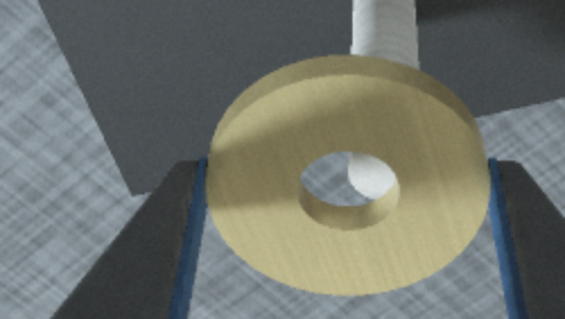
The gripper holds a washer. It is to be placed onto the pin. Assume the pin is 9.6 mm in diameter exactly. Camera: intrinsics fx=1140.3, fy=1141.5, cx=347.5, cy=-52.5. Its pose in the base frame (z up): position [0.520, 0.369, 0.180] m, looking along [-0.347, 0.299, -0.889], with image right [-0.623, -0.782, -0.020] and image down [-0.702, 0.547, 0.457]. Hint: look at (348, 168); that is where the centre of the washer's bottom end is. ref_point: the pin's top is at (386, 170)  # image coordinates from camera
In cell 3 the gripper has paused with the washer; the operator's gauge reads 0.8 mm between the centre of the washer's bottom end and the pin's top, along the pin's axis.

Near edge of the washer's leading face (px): (347, 53)
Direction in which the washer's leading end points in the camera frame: [0.00, -0.48, 0.88]
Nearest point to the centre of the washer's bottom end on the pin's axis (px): (386, 174)
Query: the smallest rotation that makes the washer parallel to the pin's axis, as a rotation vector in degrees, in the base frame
[0, 2, 0]
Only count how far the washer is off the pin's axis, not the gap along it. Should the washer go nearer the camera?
No
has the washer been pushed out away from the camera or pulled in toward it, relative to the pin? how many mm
pulled in toward the camera, 1 mm
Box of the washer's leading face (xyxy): [209, 54, 485, 269]
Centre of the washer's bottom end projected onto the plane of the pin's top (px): (348, 164)
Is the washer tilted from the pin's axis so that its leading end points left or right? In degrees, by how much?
Left, 1.1°
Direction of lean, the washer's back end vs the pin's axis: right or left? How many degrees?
Right, 1.1°
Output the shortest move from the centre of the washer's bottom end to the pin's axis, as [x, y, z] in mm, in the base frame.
[-3.7, -3.2, 0.0]
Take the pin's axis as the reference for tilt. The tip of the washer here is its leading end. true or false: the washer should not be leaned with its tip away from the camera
false
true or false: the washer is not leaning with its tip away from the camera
true
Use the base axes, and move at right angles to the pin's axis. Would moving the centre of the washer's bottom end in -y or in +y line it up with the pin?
-y
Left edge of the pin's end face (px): (348, 170)
